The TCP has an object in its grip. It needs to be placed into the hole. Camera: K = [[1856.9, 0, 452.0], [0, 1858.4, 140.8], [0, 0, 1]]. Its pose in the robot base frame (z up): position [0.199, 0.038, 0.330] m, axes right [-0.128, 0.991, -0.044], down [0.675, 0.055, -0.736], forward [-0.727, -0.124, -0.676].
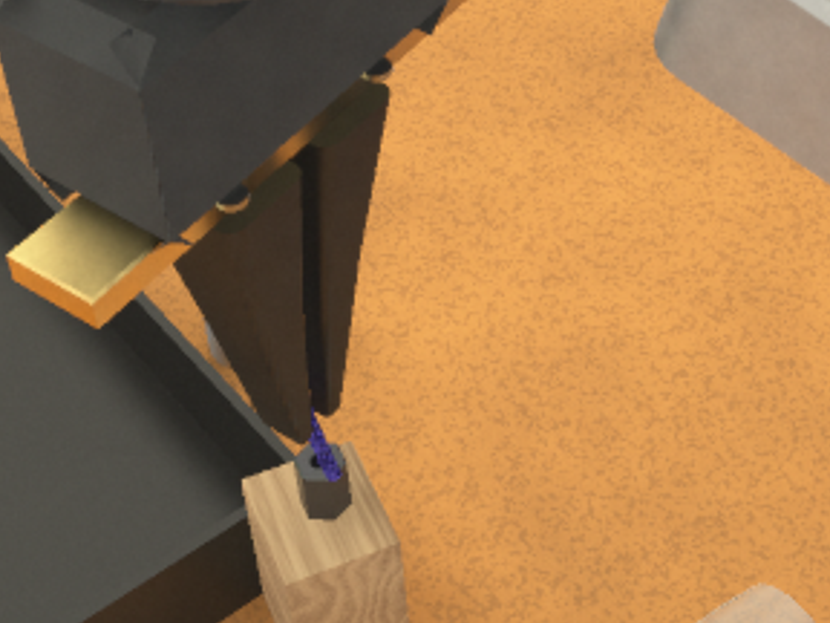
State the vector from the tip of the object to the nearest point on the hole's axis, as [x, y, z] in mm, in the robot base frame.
[-3.6, -3.4, 0.0]
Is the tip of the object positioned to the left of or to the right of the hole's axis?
right
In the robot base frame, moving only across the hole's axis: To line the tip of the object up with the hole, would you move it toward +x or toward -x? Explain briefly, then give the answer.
Move to the right ≈ -2.2 mm, along [-0.29, 0.96, 0.00]
Move further from the camera ≈ 4.4 mm, along [-0.96, -0.29, 0.00]
x: -2.2 × -0.29 + 4.4 × -0.96 = -3.6 mm
Final answer: -x
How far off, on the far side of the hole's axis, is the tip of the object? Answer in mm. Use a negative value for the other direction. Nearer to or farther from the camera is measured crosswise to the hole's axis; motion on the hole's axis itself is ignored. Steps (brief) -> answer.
Leading end at (334, 475), hole at (319, 459)
Gap along the axis ≈ 0.4 mm
Pushed straight in, it lands at (334, 476)
Its miss has a component of 18.9 px nearer to the camera
Scale that way ≈ 4.29 px/mm
Offset = 18.9 / 4.29 = 4.4 mm
Final answer: -4.4
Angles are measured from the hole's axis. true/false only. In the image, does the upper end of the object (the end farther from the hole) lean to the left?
true
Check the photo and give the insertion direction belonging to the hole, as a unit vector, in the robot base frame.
[0.00, 0.00, -1.00]
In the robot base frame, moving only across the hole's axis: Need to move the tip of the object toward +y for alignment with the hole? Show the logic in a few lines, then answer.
Move to the right ≈ -2.2 mm, along [-0.29, 0.96, 0.00]
Move further from the camera ≈ 4.4 mm, along [-0.96, -0.29, 0.00]
y: -2.2 × 0.96 + 4.4 × -0.29 = -3.4 mm
Final answer: no
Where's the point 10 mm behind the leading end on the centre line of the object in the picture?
(318, 442)
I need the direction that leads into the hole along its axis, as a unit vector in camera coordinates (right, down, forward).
[0.04, 0.74, 0.68]
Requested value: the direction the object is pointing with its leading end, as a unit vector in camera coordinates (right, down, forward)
[0.24, 0.71, 0.66]
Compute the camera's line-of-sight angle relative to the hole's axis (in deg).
38°
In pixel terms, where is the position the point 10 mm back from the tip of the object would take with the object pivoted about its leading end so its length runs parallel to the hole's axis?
(329, 441)
